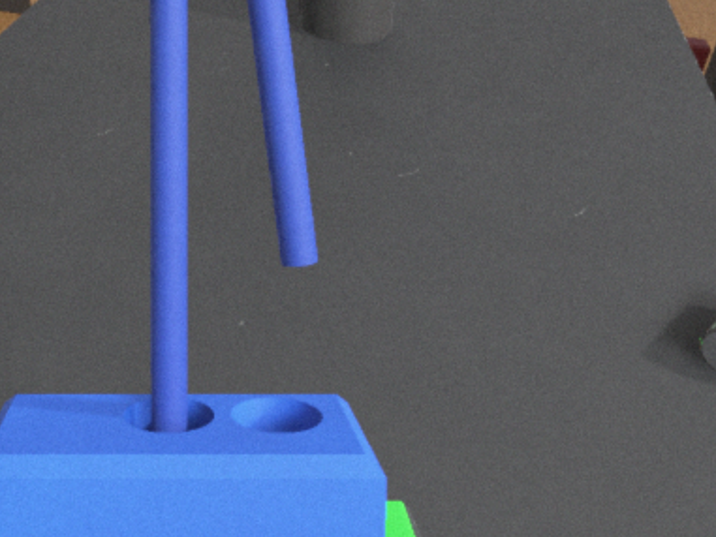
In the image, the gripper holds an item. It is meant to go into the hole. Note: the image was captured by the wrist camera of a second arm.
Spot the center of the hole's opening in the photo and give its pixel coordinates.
(276,414)
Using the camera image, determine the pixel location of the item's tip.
(299,262)
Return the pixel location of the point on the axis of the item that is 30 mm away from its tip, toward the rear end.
(272,52)
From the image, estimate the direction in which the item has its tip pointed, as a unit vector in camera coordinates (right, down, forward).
[0.13, 0.99, 0.07]
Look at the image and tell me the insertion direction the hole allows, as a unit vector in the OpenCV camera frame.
[0.00, 1.00, 0.09]
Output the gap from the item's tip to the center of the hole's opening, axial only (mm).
23 mm
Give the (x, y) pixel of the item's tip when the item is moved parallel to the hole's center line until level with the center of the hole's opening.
(297,415)
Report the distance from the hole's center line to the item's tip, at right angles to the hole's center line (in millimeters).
3 mm
